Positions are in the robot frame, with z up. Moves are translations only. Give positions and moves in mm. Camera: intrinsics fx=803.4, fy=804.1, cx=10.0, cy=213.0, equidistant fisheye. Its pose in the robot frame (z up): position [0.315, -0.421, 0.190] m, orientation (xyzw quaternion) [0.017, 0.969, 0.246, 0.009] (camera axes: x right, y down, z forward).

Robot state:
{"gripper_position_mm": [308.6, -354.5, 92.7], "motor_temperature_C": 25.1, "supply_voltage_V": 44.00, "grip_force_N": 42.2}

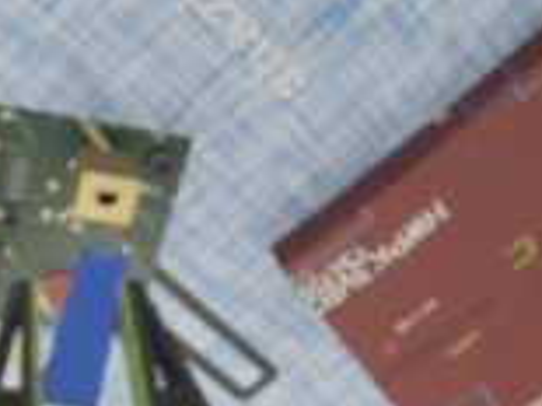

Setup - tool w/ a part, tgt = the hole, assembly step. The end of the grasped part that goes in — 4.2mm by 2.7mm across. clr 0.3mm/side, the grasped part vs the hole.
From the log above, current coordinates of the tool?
[308.6, -354.5, 92.7]
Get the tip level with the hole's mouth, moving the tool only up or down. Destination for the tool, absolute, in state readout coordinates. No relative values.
[308.6, -354.5, 83.2]
